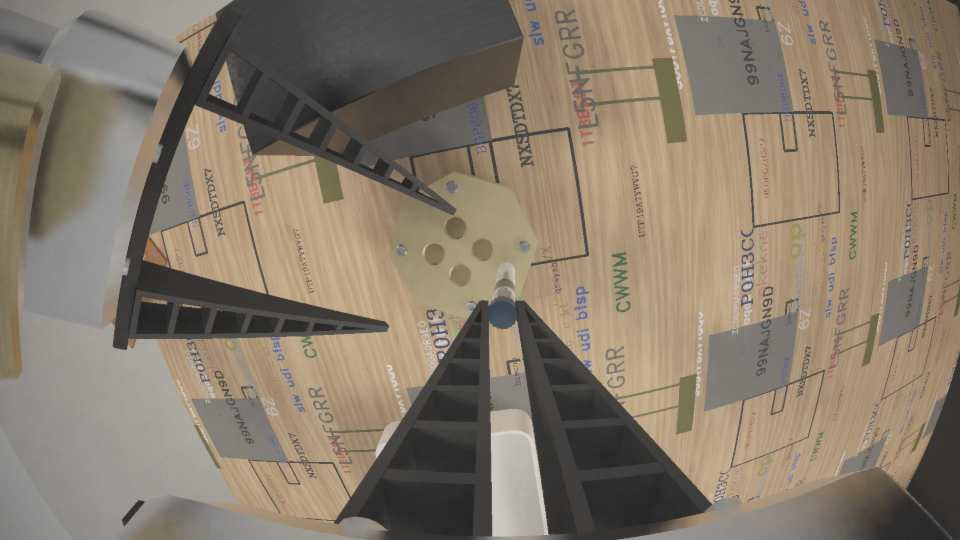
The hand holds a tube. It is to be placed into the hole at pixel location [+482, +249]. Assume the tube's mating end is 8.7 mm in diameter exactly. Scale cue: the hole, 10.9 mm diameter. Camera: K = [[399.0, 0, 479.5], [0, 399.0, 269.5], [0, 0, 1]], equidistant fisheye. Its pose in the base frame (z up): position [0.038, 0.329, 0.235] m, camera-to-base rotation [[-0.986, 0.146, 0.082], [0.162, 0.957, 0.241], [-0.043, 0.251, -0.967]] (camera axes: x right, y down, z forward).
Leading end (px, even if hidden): x=506, y=270
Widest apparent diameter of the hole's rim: 21 px
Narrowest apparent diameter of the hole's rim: 20 px
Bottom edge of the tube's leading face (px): x=506, y=277
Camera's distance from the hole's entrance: 20.9 cm
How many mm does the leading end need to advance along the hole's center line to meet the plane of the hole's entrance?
Unclear from nearly end-on: about 0 to 20 mm. A side view would help.
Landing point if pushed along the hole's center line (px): x=506, y=265
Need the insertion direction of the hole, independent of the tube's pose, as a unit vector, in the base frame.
[0.00, 0.00, -1.00]
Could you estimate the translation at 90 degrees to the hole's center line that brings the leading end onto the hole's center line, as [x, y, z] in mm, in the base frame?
[11.0, -10.5, 0.0]
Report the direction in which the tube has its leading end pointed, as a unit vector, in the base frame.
[-0.04, 0.01, -1.00]
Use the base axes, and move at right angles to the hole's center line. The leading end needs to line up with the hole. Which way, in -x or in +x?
+x
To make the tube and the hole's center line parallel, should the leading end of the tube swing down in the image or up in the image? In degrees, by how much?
0 deg
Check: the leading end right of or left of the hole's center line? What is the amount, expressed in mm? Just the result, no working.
12.5 mm right
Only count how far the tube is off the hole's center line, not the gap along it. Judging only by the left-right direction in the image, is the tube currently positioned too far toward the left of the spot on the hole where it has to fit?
No
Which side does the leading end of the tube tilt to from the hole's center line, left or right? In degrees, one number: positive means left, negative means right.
-2
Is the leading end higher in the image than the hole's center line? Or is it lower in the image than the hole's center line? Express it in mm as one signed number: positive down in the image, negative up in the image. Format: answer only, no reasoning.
8.6
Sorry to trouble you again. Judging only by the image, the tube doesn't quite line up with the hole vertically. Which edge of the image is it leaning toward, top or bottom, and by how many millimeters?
Bottom, 8.6 mm
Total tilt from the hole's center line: 2 deg
